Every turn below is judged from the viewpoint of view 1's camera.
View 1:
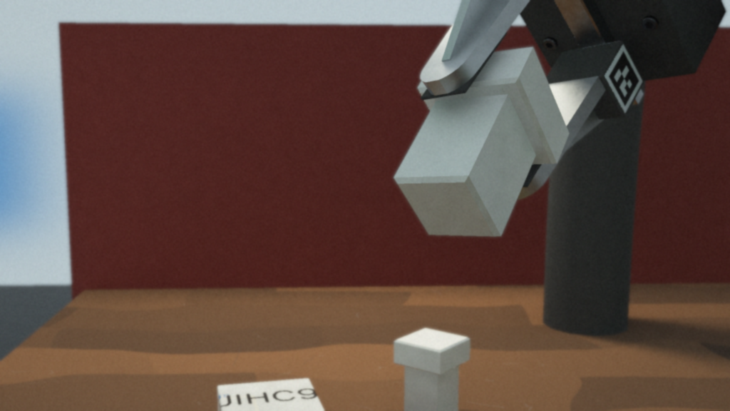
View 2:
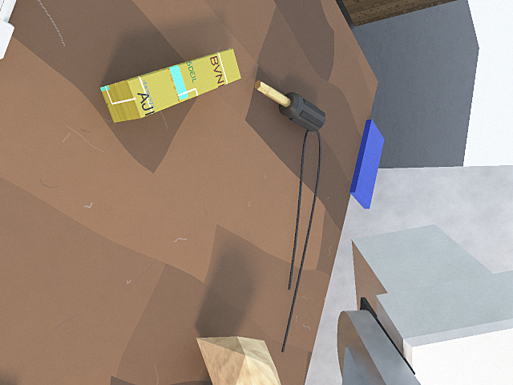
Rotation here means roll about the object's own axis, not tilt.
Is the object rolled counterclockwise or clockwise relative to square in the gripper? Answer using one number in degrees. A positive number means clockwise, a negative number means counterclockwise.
9.0

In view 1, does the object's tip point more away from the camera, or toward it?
toward

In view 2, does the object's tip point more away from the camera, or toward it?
away
